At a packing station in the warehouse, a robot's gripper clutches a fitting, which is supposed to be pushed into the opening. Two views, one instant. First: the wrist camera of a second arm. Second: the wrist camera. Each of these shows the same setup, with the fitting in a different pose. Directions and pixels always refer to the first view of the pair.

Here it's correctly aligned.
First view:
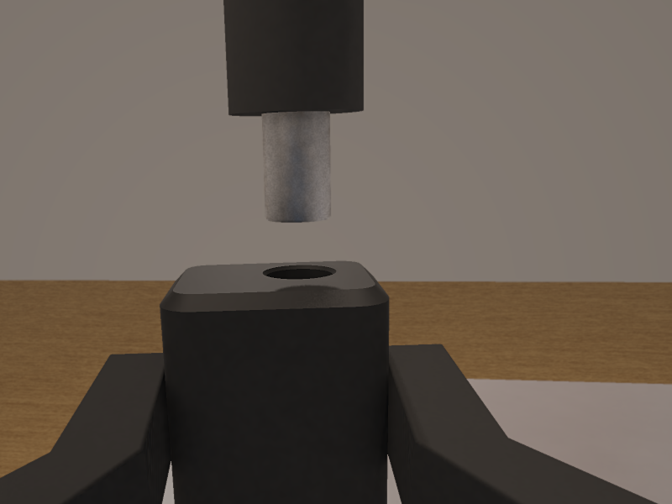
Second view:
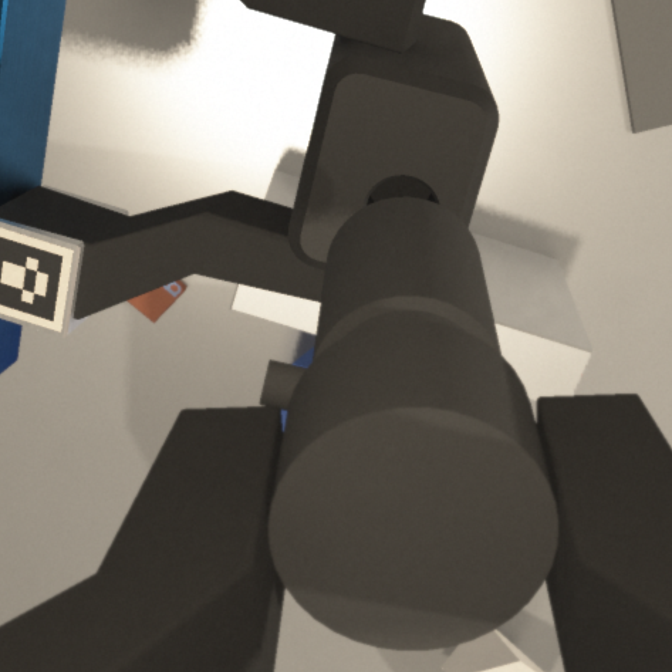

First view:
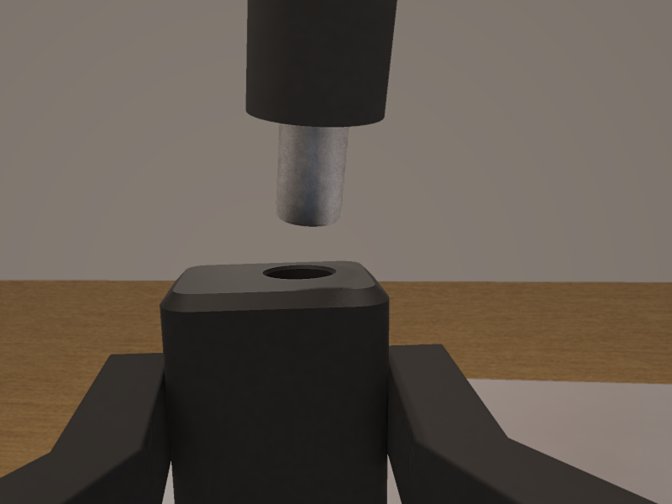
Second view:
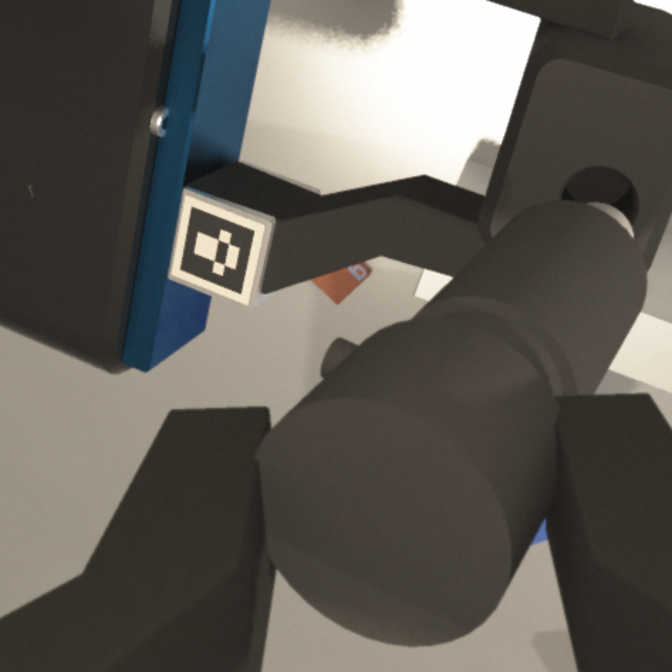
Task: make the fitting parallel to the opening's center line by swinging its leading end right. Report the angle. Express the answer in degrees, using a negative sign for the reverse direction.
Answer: 4

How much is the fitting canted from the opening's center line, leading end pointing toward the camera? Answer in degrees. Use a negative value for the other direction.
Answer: -13

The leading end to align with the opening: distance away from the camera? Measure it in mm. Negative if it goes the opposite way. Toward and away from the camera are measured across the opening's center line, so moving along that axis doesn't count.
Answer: -0.7
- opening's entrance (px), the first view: (299, 271)
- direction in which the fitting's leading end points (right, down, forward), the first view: [-0.04, 0.89, 0.45]
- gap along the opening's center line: 8.5 mm

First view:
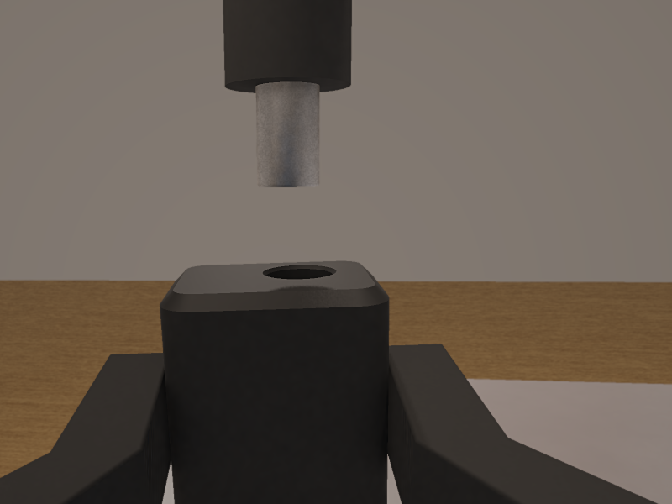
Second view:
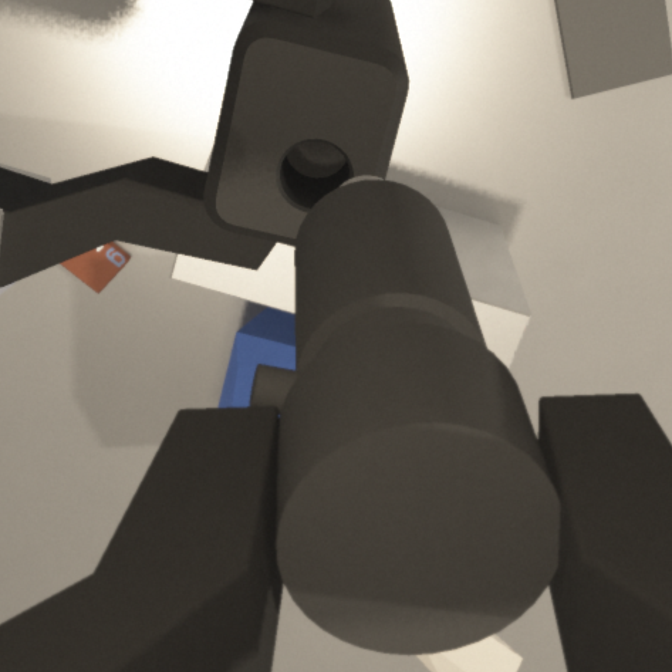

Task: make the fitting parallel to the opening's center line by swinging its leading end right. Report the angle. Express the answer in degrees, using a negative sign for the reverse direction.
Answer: 1

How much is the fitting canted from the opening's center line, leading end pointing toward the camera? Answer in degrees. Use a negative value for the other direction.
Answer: 3

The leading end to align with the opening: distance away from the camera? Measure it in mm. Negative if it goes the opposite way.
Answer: -7.1
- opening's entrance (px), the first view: (299, 271)
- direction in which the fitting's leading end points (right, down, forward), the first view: [0.01, 0.98, 0.19]
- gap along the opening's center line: 12.6 mm
